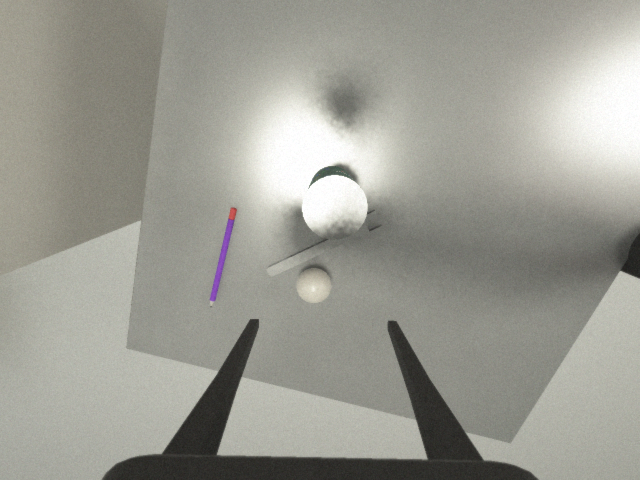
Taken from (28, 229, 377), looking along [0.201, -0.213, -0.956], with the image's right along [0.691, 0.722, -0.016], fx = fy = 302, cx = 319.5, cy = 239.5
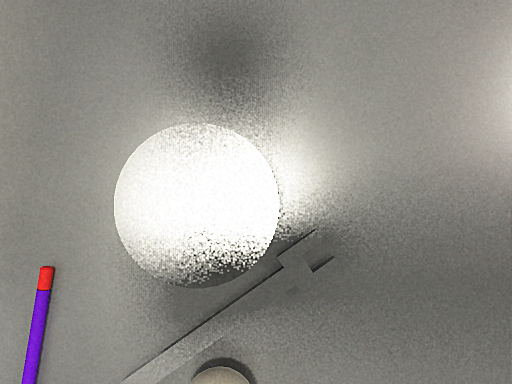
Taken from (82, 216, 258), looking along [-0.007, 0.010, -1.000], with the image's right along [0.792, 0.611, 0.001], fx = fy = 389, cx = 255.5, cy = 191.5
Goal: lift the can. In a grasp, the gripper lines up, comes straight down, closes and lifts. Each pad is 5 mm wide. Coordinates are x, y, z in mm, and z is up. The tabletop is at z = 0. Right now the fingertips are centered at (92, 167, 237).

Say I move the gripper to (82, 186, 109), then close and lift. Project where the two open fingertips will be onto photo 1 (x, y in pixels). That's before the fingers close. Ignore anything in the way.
(293, 225) and (367, 226)

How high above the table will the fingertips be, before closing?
109 mm

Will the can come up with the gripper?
No

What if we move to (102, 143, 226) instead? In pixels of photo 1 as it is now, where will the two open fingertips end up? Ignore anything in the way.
(247, 346) and (362, 348)

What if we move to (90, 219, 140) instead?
(326, 214) and (411, 215)

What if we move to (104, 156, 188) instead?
(274, 303) and (371, 304)

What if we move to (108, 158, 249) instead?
(264, 365) and (398, 367)

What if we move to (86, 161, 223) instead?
(249, 308) and (368, 309)

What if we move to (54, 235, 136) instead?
(309, 166) and (397, 167)

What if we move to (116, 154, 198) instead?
(283, 324) and (383, 325)

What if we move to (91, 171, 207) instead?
(271, 290) and (380, 292)
